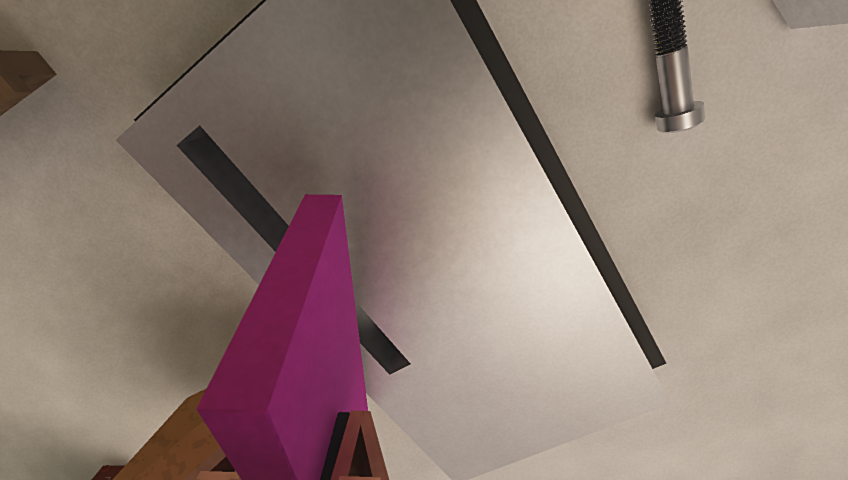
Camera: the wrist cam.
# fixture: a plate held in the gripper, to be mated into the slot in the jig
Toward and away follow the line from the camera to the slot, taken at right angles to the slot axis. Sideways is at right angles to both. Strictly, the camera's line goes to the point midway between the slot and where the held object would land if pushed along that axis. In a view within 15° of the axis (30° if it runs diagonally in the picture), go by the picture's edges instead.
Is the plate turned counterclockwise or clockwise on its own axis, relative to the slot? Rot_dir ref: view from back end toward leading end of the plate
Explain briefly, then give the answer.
Across its leading end, its midline runs from (331, 332) to (358, 332)
Matched to the slot, that would run from (335, 337) to (355, 327)
So it's rolled about 36° clockwise
Final answer: Clockwise

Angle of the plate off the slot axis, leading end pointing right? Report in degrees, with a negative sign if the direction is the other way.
-7

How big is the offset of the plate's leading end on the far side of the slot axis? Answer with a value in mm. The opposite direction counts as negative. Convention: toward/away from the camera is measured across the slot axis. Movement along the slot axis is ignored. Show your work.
Leading end at (345, 332), slot at (309, 269)
Gap along the axis ≈ 6.6 mm
Pushed straight in, it lands at (351, 313)
Its miss has a component of 24.0 px away from the camera
Scale that way ≈ 3.77 px/mm
Offset = 24.0 / 3.77 = 6.4 mm
Final answer: 6.4

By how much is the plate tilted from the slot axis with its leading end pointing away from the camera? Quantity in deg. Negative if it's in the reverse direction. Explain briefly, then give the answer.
If it were straight, the plate would be seen about 41° from end-on
It's seen about 51° from end-on
Its back end leans 51 - 41 = 10° away from the camera, so its leading end points toward the camera
Final answer: -10
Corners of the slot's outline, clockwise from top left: (176, 145), (199, 125), (411, 364), (389, 374)
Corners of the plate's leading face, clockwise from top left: (305, 193), (342, 194), (368, 414), (347, 414)
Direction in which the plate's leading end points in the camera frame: [0.00, -0.60, 0.80]
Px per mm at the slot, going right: 4.8
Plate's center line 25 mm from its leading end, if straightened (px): (307, 442)
